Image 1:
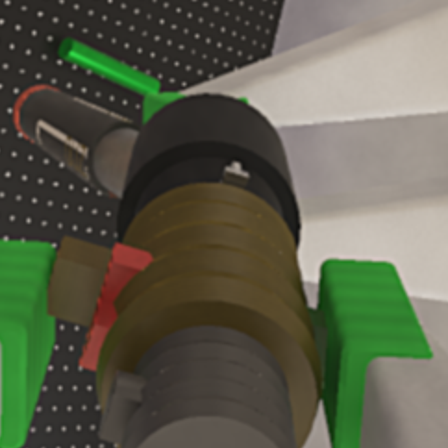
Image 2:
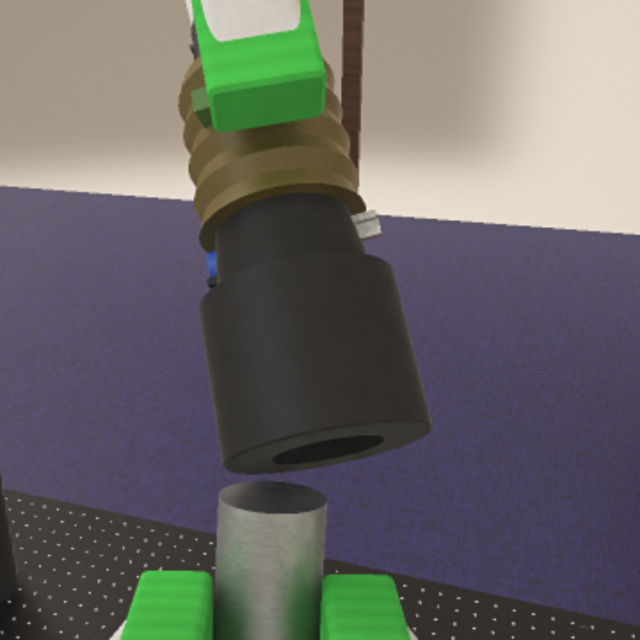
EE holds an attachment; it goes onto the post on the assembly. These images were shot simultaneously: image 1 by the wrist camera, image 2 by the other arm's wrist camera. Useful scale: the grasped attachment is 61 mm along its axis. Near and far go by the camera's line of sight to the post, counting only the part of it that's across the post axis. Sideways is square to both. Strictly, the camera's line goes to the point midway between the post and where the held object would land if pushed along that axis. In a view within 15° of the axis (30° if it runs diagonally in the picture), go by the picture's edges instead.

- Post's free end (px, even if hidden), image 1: (191, 199)
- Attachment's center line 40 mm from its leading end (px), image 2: (267, 151)
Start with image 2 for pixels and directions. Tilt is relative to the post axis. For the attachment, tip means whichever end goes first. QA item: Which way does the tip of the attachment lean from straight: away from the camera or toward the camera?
The tip leans 24° toward the camera.
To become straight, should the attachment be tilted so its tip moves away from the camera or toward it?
It should be tilted so its tip moves away from the camera.
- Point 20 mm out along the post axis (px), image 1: (248, 231)
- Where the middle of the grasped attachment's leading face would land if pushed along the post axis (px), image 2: (325, 500)
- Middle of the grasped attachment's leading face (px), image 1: (208, 167)
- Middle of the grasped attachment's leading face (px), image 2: (327, 450)
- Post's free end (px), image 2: (272, 496)
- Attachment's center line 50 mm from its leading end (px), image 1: (208, 392)
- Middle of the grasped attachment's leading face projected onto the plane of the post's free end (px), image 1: (193, 160)
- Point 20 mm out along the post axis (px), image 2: (281, 322)
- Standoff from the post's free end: 5.7 mm
